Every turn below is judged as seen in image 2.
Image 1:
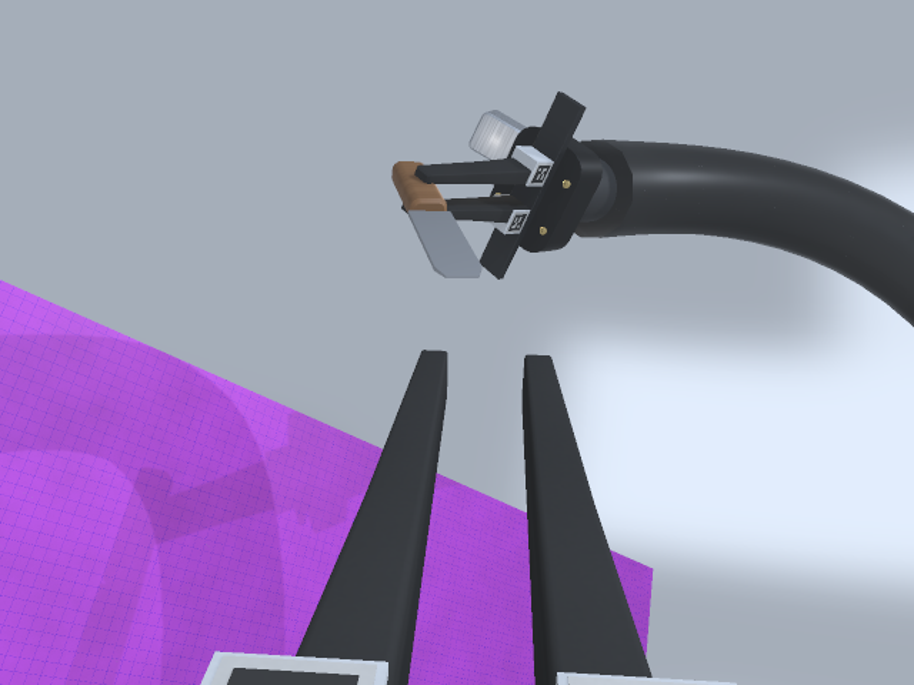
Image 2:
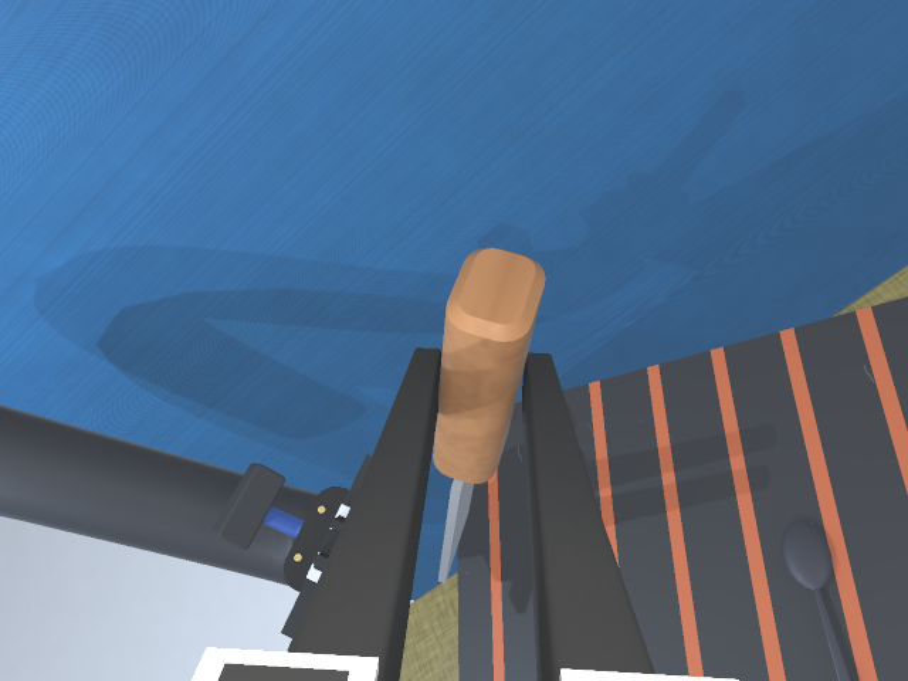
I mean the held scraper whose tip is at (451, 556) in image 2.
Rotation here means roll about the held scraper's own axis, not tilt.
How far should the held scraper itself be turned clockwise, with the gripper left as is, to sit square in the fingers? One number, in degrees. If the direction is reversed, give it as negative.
-14
